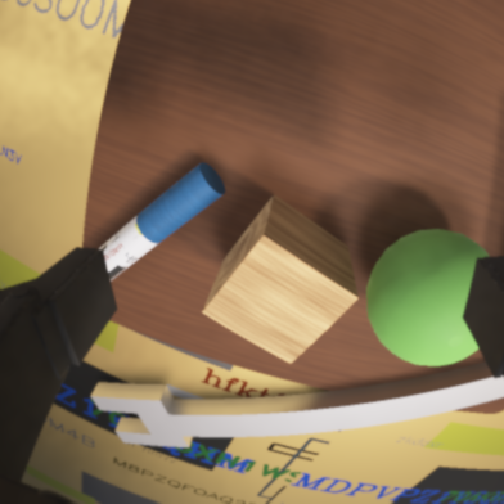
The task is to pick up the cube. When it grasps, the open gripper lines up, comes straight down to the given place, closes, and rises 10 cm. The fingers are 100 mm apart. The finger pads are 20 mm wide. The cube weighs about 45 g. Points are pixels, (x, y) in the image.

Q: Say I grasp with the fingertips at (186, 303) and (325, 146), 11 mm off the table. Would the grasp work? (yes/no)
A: yes
